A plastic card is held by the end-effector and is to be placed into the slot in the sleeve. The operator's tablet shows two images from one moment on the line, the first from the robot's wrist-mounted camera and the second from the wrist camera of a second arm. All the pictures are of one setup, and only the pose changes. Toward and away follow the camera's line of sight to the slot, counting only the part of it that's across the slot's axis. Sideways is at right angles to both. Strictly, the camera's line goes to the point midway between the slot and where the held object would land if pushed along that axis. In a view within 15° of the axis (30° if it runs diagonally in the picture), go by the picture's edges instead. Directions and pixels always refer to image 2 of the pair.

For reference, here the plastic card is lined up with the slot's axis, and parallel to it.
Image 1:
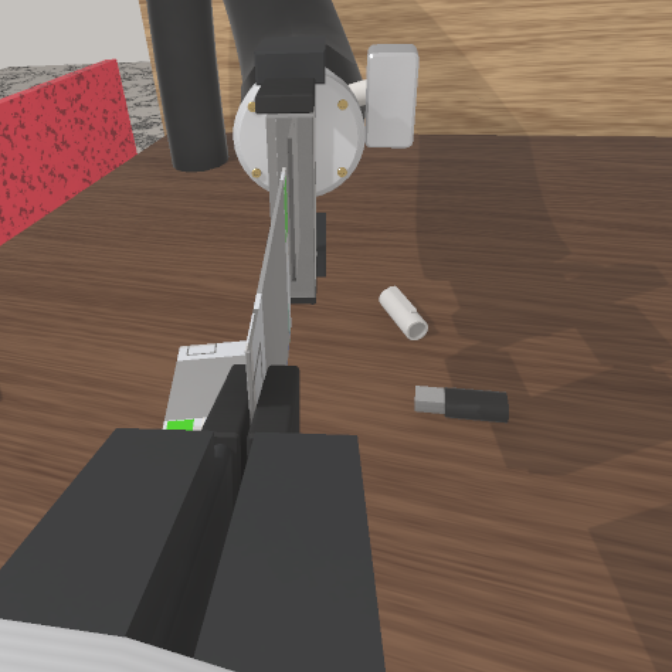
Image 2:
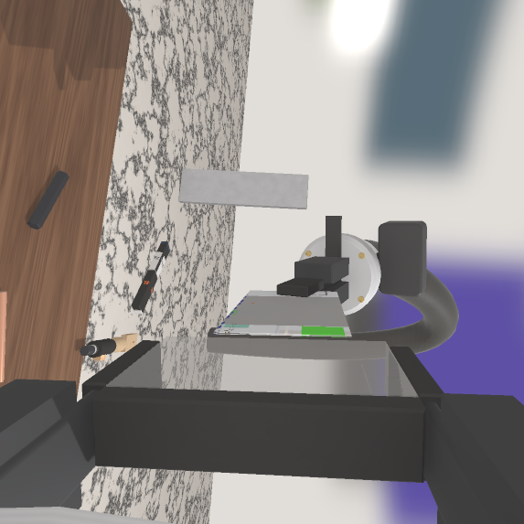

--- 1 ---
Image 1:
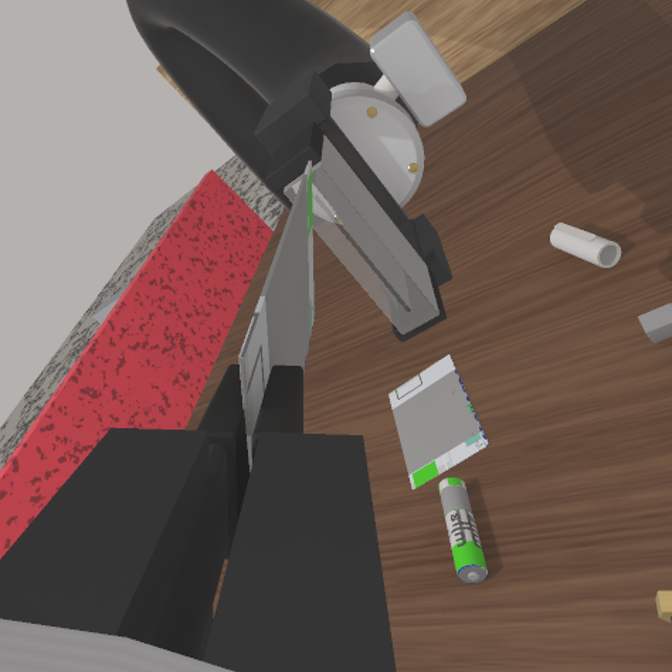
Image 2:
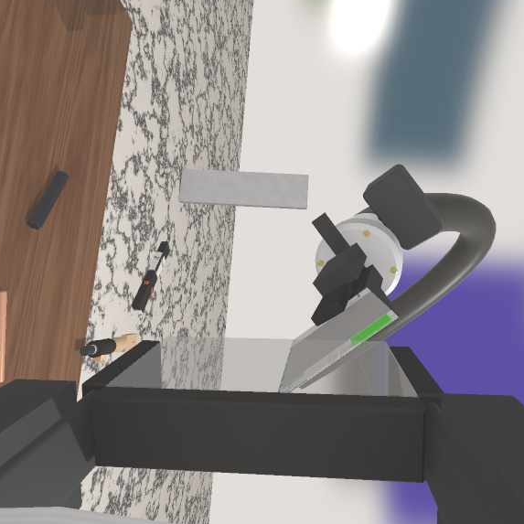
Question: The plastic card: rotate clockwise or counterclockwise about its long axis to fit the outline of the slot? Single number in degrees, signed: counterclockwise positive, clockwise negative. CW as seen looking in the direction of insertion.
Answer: 37
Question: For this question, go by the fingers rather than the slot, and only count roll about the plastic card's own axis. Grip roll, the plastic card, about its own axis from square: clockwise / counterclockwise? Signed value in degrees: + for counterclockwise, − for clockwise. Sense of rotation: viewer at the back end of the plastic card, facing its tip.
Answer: 0
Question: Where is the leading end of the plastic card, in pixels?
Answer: (335, 359)
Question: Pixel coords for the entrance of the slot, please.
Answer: (274, 362)
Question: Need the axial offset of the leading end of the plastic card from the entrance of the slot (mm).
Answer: 17.6 mm

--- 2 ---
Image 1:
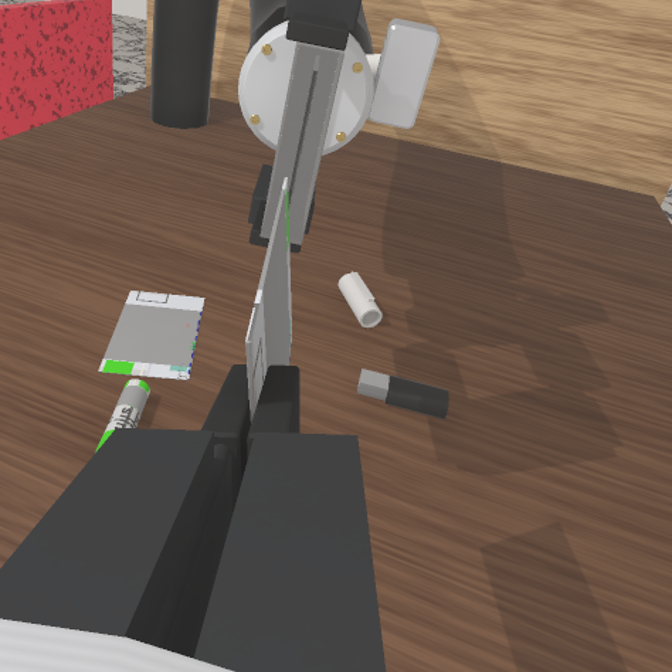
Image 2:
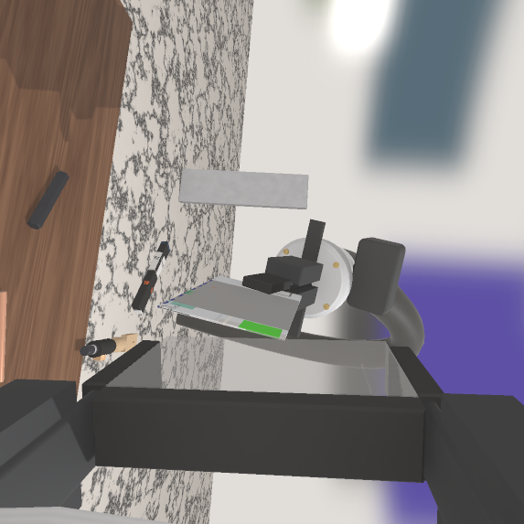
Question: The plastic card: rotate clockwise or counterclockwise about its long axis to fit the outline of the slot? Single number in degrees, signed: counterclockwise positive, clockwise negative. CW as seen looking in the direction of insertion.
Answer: -13
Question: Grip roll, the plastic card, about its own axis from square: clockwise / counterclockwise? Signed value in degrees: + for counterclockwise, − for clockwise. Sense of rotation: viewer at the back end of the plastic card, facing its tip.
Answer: 0
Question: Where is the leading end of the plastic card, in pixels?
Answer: (219, 323)
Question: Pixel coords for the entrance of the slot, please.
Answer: (274, 362)
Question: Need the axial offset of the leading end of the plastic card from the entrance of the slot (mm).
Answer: 30.6 mm
